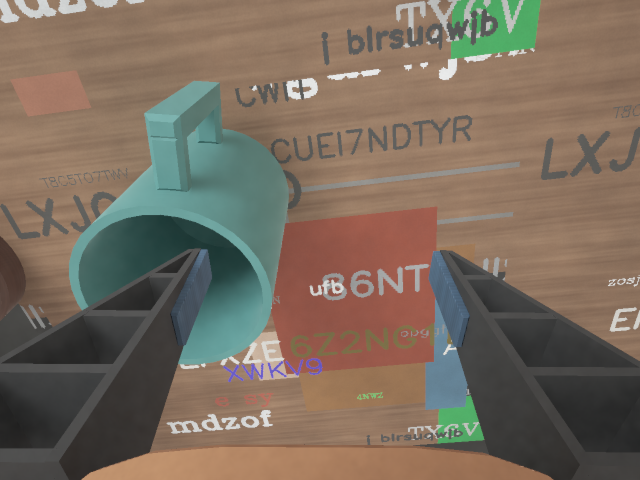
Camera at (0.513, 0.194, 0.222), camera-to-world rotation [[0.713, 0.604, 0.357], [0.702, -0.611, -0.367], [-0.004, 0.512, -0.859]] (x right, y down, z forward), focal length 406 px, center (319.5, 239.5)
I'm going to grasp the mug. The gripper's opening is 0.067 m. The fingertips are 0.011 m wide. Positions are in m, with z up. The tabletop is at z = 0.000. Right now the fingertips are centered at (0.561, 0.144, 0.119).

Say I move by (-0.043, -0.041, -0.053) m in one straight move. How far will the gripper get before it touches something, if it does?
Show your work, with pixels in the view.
Path of the gripper's tip: (320, 264) to (176, 190)
Height above the table: 0.119 m to 0.066 m
After 0.036 m, a finger hits the mug at (147, 215).
Answer: About 0.036 m
